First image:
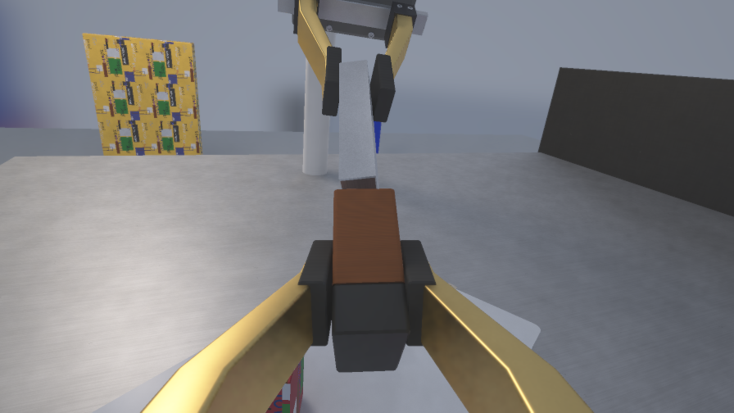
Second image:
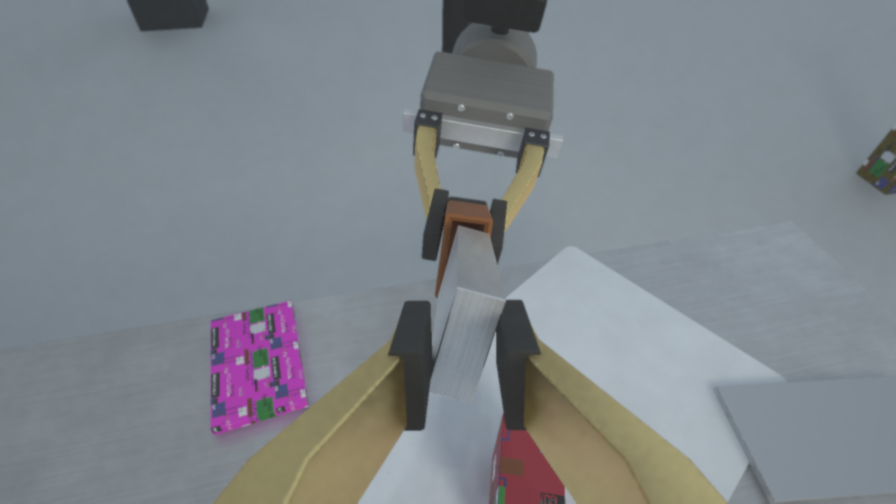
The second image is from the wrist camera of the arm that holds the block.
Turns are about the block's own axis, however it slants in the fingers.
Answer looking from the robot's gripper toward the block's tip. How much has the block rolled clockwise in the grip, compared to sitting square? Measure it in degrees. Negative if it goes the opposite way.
17
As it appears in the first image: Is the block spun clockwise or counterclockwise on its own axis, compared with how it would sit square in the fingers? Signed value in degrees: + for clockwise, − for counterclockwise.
-17
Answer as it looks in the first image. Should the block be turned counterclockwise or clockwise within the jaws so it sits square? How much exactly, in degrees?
17 degrees clockwise
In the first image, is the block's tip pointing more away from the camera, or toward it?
Toward
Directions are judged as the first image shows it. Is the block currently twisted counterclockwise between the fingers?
Yes
